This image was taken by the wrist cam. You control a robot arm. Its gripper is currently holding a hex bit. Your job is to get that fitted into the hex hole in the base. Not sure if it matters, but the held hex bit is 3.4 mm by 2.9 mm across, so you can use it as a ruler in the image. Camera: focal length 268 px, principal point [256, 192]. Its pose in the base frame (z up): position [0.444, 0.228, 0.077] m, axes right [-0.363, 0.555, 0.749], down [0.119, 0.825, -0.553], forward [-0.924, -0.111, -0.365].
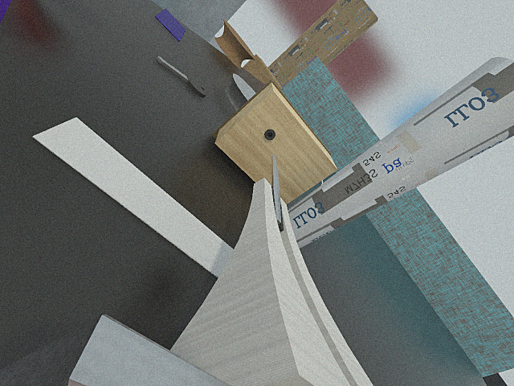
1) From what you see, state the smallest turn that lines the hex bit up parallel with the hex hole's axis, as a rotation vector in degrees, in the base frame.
[1, -2, 0]
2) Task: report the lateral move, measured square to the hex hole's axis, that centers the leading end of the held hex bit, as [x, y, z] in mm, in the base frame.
[-0.3, 0.4, -1.8]
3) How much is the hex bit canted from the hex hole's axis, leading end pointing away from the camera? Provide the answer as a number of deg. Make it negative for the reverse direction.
-1
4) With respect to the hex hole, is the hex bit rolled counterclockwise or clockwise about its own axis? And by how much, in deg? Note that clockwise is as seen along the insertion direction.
Hard to tell from this view: somewhere between 35° clockwise and 14° counterclockwise. I'd look again from closer, or from another side.
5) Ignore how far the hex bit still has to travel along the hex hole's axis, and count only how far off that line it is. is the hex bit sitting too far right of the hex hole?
yes
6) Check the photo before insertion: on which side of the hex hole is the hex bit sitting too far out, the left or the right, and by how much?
The right, 1 mm
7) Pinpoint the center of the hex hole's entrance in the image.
[269, 135]
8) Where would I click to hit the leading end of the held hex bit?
[274, 156]
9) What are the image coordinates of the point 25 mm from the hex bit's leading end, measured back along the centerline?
[275, 181]
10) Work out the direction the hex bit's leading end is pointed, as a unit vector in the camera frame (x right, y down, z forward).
[0.04, -0.58, 0.82]
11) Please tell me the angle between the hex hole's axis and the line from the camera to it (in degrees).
21
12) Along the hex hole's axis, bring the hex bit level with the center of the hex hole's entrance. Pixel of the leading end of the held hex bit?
[271, 132]
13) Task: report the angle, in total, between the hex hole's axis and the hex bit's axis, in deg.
3
